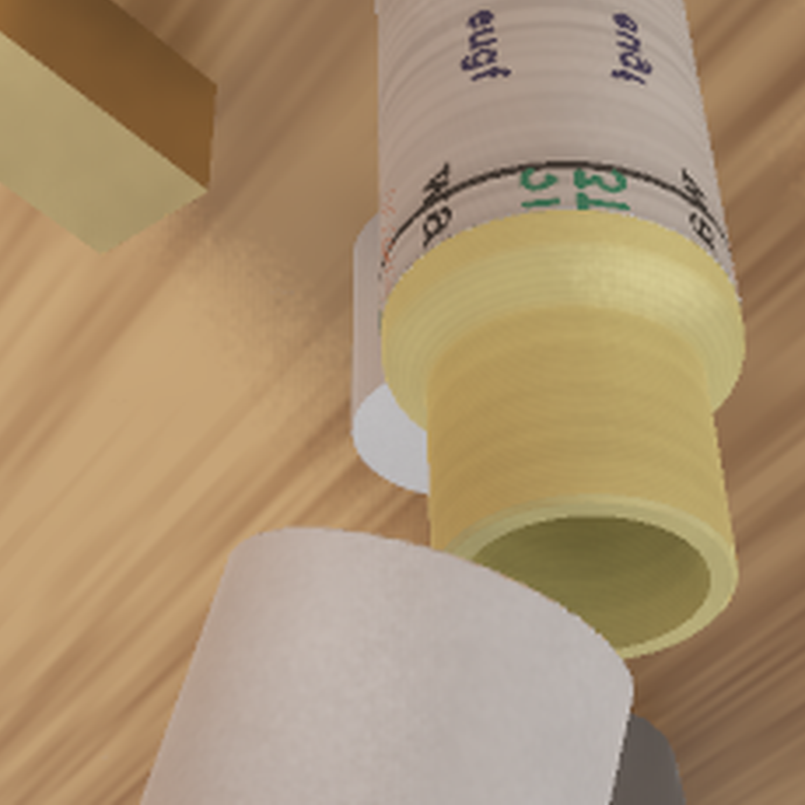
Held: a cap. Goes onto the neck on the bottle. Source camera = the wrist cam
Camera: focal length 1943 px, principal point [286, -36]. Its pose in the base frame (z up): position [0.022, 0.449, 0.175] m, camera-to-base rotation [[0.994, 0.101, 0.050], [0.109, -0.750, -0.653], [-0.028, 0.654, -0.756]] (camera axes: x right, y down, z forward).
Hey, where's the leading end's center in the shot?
[426, 628]
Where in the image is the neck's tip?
[584, 587]
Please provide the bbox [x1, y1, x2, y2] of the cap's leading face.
[229, 524, 634, 721]
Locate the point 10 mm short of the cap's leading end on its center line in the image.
[384, 773]
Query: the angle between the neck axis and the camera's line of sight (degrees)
59°
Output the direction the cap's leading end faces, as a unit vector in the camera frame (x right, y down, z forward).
[0.32, -0.75, 0.59]
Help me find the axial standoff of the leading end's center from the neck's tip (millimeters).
11.4 mm
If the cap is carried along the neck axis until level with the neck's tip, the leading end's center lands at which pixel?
[422, 485]
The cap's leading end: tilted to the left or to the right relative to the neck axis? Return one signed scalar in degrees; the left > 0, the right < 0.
-18
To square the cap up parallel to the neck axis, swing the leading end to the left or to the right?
Left
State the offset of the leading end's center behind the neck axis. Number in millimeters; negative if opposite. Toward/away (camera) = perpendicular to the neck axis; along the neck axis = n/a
-14.3
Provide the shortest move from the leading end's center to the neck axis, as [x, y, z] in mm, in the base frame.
[14.4, -11.4, 0.0]
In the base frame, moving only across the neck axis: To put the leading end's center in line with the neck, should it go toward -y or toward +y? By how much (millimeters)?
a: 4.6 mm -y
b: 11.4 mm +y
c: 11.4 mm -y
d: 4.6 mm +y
c
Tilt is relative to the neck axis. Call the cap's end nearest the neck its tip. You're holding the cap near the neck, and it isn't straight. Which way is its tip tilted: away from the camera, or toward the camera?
toward
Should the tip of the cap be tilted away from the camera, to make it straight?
Yes
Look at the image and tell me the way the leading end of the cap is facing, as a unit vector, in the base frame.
[0.27, 0.21, -0.94]
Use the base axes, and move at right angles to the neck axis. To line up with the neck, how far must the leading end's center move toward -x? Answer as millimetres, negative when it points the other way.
-14.4
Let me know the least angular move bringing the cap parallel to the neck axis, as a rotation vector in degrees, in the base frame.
[-12, 16, 0]
